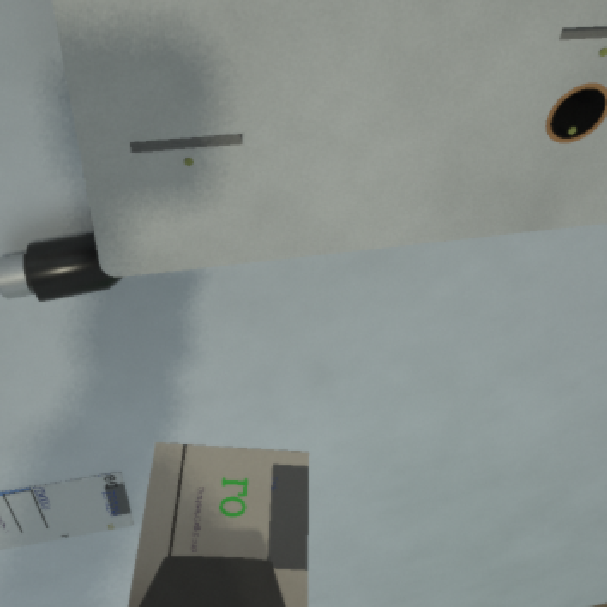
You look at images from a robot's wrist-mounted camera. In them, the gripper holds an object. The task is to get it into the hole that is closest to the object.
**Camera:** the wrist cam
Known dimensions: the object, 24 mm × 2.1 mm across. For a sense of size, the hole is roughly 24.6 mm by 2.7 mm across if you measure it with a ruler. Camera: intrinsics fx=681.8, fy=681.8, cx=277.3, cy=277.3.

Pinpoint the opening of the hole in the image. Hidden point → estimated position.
[187, 144]

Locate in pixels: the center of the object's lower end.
[232, 449]

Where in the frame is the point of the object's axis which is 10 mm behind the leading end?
[226, 511]

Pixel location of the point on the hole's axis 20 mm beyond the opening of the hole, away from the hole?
[199, 199]

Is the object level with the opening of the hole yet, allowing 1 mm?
no

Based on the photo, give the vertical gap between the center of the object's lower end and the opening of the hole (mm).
71

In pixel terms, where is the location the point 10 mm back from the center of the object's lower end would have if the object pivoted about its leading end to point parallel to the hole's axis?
[243, 508]

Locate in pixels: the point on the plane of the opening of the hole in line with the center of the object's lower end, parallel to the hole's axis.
[181, 183]

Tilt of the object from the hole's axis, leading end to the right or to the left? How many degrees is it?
15° right

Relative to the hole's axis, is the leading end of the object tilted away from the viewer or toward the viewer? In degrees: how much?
4° toward

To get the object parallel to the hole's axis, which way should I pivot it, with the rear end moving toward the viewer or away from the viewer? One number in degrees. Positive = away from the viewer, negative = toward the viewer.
-4

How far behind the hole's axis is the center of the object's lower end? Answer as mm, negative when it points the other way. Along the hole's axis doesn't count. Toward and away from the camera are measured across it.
10

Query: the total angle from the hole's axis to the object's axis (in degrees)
15
